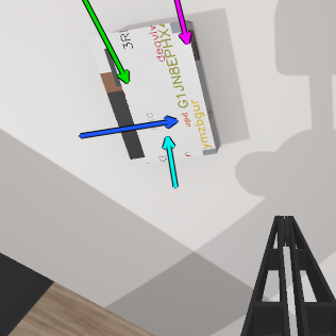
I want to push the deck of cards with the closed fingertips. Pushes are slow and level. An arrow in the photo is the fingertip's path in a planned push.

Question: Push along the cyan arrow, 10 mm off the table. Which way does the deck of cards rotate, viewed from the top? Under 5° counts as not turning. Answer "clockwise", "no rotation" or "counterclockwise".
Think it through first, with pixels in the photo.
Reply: The push goes from (175, 186) to (167, 138).
In the photo, it goes mostly up.
The center of mass is at (160, 97).
The push's line passes through the center of mass.
Pushing up, through the center of mass, slides it with almost no turn.
Answer: no rotation
